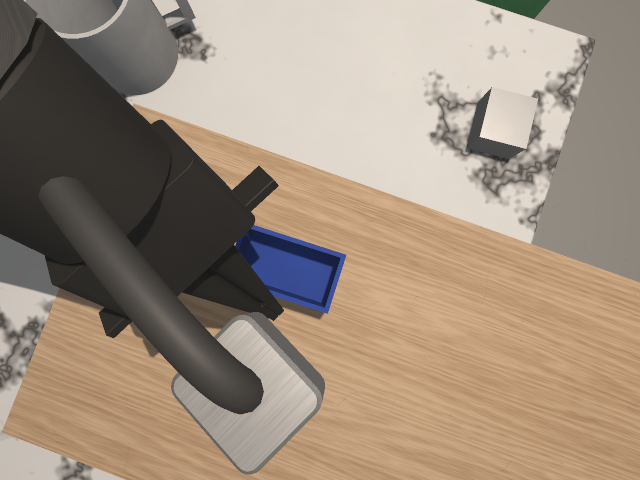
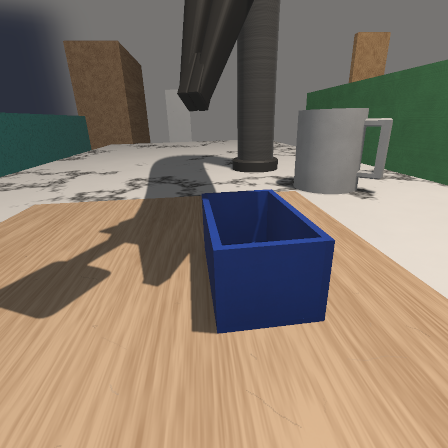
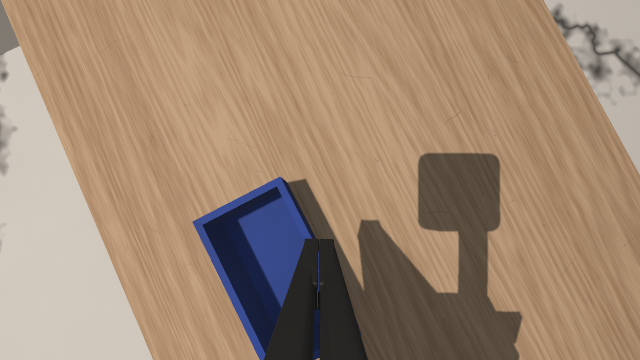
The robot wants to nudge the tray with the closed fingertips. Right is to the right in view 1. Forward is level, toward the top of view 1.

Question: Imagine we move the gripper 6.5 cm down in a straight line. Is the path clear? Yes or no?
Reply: No
